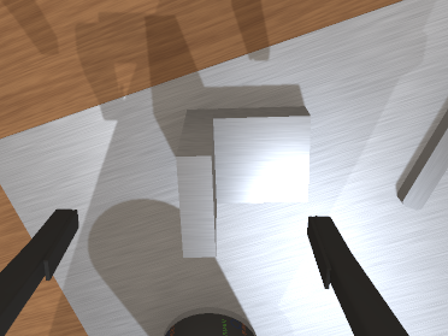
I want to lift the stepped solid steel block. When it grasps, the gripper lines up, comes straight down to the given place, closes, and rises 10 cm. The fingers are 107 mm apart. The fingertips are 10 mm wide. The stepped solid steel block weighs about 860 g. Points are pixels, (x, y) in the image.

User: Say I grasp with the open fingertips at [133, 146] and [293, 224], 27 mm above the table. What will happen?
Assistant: It swings in the fingers, since they grip too far from its center of mass.
